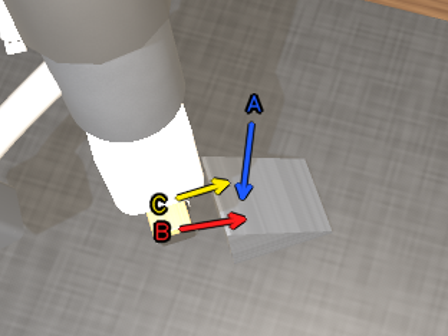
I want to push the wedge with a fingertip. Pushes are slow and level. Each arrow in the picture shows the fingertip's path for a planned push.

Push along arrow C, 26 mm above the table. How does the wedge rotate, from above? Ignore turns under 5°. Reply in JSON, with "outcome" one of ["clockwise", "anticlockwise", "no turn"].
{"outcome": "clockwise"}
